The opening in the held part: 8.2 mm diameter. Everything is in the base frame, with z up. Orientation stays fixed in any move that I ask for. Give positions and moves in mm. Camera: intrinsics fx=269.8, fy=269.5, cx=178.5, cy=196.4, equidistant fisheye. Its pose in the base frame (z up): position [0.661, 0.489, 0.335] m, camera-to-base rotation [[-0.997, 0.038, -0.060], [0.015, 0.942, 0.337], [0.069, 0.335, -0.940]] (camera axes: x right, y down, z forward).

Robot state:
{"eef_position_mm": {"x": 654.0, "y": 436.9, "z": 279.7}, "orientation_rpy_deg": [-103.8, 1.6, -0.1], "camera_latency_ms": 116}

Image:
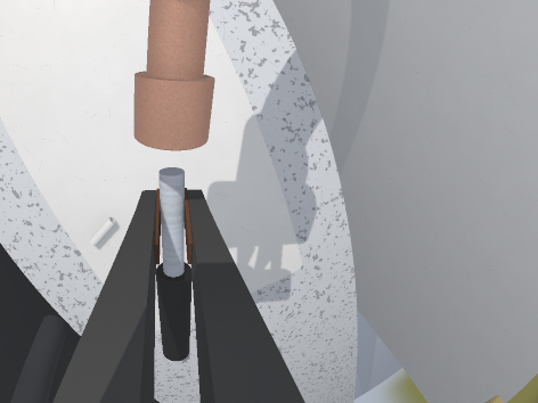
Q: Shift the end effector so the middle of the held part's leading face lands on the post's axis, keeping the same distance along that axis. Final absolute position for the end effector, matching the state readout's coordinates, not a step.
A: {"x": 653.8, "y": 436.3, "z": 273.1}
